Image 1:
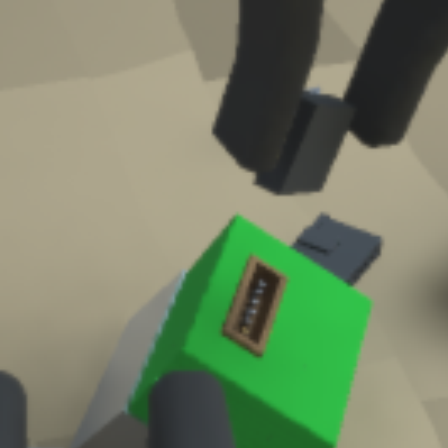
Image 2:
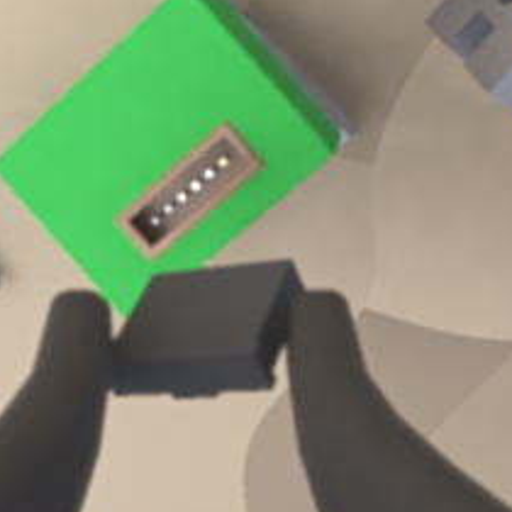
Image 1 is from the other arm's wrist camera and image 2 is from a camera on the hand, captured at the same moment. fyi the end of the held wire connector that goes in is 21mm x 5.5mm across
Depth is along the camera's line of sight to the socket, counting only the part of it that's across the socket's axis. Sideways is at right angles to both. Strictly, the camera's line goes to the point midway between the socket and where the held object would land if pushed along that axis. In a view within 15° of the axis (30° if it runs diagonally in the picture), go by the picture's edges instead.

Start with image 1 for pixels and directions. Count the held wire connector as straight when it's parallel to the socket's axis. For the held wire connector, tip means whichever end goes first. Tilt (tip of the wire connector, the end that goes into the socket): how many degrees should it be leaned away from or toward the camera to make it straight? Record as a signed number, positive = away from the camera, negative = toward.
24°

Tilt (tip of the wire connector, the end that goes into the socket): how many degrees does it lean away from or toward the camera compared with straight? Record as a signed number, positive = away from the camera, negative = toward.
-24°

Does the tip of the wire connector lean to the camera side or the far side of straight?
It leans to the camera side, by 24°.

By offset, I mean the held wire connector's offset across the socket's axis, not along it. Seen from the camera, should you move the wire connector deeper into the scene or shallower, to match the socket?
Deeper

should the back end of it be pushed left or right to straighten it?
right

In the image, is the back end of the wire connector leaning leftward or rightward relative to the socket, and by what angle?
Leftward, 18°

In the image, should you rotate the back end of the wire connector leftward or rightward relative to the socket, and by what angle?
Rightward, 18°

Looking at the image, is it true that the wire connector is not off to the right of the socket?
Yes

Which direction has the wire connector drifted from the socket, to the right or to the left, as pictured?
It has drifted to the left.

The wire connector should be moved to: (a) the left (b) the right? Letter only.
b
